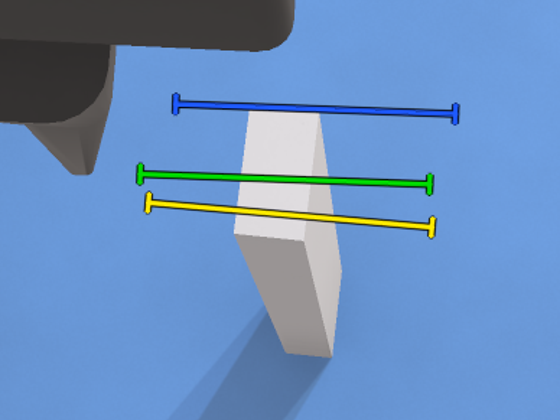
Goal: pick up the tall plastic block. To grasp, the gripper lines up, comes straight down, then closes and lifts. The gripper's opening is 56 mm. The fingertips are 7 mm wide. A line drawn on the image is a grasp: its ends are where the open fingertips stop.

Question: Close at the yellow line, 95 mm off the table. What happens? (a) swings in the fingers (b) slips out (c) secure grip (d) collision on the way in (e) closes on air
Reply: c
